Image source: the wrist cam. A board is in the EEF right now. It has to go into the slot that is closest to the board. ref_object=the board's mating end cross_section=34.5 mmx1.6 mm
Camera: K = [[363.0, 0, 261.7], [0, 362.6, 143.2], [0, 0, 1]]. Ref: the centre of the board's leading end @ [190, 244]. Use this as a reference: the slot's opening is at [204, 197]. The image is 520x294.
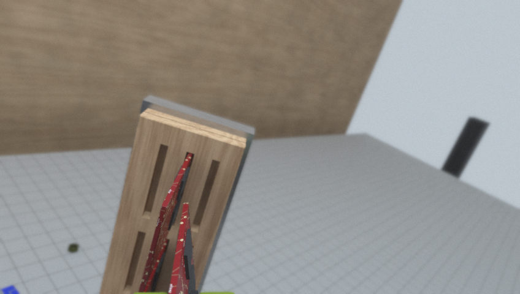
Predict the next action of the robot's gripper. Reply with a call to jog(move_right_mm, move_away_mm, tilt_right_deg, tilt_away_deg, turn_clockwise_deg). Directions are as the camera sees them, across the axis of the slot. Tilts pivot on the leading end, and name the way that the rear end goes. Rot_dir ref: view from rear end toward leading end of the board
jog(0.1, -2.6, -7, 0, 19)

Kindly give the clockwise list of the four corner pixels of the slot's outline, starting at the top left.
[212, 159], [220, 161], [197, 232], [190, 230]

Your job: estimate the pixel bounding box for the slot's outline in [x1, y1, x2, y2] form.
[190, 159, 220, 232]

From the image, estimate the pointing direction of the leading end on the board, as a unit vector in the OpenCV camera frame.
[-0.11, -0.36, 0.92]

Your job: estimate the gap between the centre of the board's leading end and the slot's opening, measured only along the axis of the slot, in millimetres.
31.1 mm

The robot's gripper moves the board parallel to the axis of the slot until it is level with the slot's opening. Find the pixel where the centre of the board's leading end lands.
[203, 202]
